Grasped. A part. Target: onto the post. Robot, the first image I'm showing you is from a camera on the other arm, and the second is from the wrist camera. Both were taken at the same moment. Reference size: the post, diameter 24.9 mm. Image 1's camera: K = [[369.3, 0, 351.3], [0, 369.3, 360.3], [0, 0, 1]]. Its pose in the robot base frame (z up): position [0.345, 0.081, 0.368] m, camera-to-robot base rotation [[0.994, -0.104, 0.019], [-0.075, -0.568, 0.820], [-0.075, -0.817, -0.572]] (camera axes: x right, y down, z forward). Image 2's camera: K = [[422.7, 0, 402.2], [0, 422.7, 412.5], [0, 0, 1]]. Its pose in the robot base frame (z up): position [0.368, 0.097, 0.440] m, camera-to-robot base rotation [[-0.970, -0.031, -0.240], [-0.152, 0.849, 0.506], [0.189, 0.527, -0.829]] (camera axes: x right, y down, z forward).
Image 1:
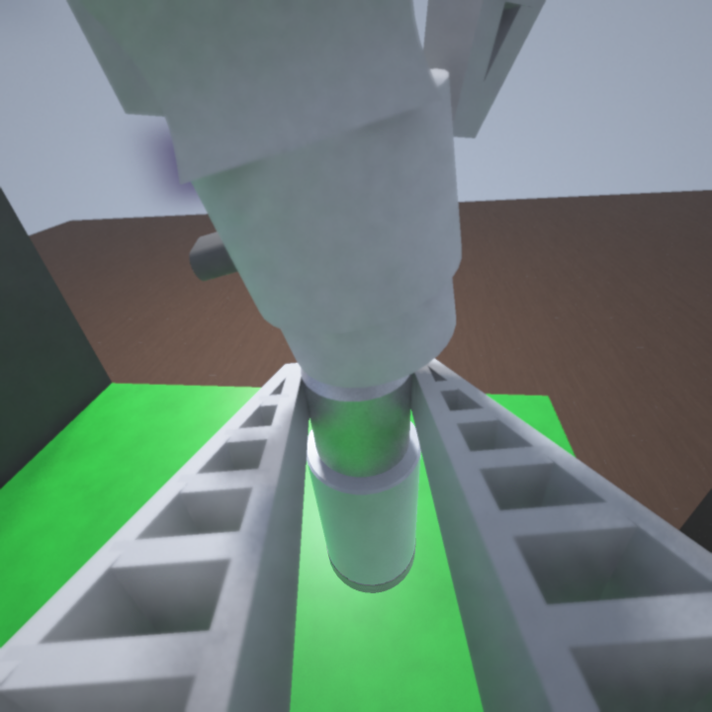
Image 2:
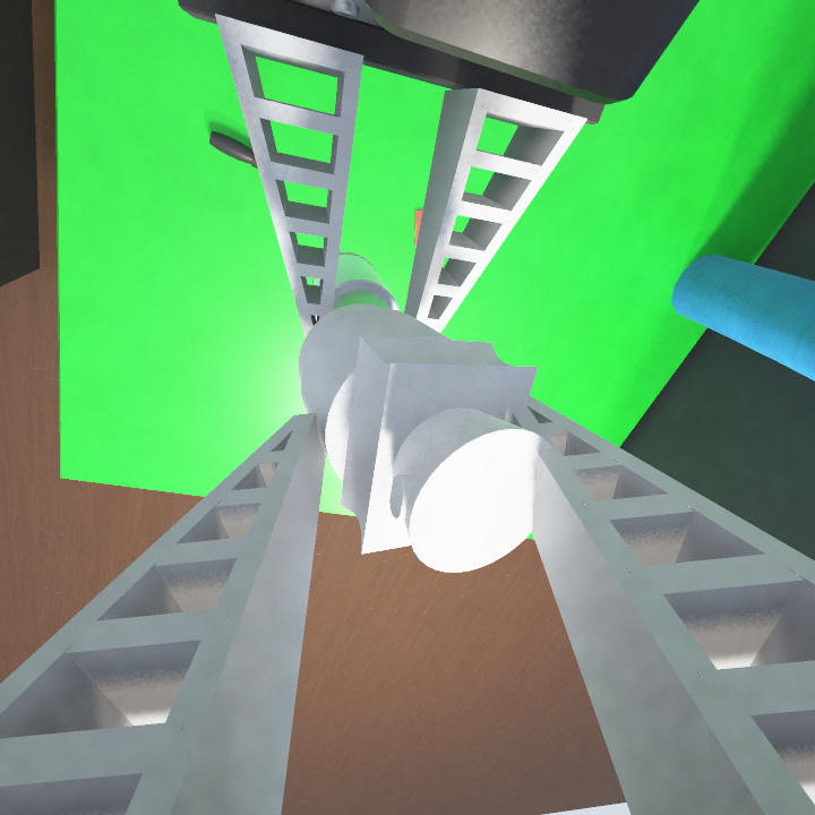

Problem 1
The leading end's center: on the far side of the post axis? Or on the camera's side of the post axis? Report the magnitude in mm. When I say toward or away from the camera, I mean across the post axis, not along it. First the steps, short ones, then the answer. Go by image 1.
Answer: Image 1: leading end at (371, 327), post at (355, 355)
Image 2: leading end at (358, 363), post at (369, 353)
Let g be the gap along the axis, d the offset away from image 1's camera, and s the offset to the right in image 1
s ≈ 4.0 mm
In image 1 it looks 5.6 mm out along the axis: 0.8 g + 0.6 d - 0.02 s = 5.6
In image 2 it looks 1.7 mm out along the axis: 0.39 g + 0.81 d - 0.43 s = 1.7
Solving: g = 6.2 mm, d = 1.3 mm
So: 1.3 mm to the far side

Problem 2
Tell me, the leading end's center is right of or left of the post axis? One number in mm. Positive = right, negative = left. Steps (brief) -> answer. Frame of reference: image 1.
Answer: Leading end at (371, 327), post at (355, 355)
Gap along the axis ≈ 6.2 mm
Pushed straight on, it lands at (372, 351)
Its miss has a component of 17.9 px right
Scale that way ≈ 4.52 px/mm
Offset = 17.9 / 4.52 = 4.0 mm
So: 4.0

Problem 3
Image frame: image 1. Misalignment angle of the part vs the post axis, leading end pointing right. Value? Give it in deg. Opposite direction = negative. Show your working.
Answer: Leading end at (371, 327)
50 mm back along its center line: (281, 17)
If it were straight, that would be at (356, 3)
The difference has a component of 74.1 px left
At about 7.84 px/mm, that's 74.1 / 7.84 = 9.5 mm
Its rear end leans asin(9.5 / 50) = 11° that way, so its leading end points right
So: 11

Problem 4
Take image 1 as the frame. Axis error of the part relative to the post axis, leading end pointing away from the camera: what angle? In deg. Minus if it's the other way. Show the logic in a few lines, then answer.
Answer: If it were straight, the part would be seen about 58° from end-on
It's seen about 53° from end-on
Its rear end leans 58 - 53 = 5° towards the camera, so its leading end points away from the camera
So: 5
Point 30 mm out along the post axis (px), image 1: (343, 215)
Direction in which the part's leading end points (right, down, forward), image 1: [0.26, 0.71, 0.65]
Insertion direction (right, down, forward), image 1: [0.07, 0.79, 0.61]
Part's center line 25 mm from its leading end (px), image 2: (389, 398)
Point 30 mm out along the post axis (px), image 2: (385, 399)
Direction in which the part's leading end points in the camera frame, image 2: [-0.39, -0.43, 0.82]
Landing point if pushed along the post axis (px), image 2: (356, 355)
